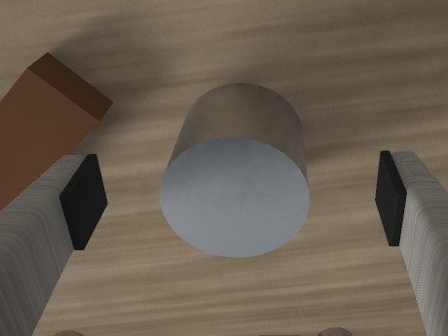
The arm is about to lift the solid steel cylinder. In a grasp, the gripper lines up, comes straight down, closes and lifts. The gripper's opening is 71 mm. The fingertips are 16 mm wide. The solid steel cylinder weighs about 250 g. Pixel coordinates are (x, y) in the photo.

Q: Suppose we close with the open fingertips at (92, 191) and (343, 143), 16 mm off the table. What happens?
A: It's held firmly, and lifts cleanly.
